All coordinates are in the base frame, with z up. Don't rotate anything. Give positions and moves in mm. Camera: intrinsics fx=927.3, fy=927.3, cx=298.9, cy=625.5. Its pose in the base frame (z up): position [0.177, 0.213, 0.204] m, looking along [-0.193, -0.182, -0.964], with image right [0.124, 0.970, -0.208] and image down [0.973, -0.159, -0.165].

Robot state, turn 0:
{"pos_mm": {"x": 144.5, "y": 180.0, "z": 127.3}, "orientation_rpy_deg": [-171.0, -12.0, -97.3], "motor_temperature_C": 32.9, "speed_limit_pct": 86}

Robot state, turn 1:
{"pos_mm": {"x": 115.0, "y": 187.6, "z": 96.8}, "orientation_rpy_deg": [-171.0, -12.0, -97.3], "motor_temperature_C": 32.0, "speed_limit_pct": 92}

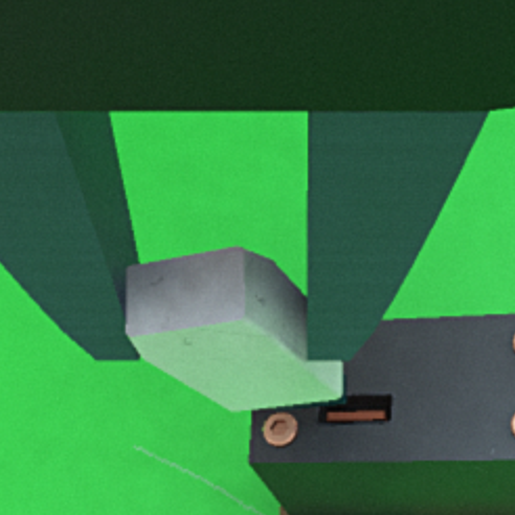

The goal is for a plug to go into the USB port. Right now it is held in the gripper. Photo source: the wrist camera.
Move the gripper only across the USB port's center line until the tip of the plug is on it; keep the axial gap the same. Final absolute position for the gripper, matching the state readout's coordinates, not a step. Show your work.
Now at {"x": 115.0, "y": 187.6, "z": 96.8}
Move by {"x": 0.8, "y": 6.0, "z": 0.0}
x: 115.0 + 0.8 = 115.8
y: 187.6 + 6.0 = 193.6
z: 96.8 + 0.0 = 96.8
So: {"x": 115.8, "y": 193.6, "z": 96.8}

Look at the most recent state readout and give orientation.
[-171.0, -12.0, -97.3]

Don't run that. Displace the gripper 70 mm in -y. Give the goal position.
{"x": 115.0, "y": 117.6, "z": 96.8}
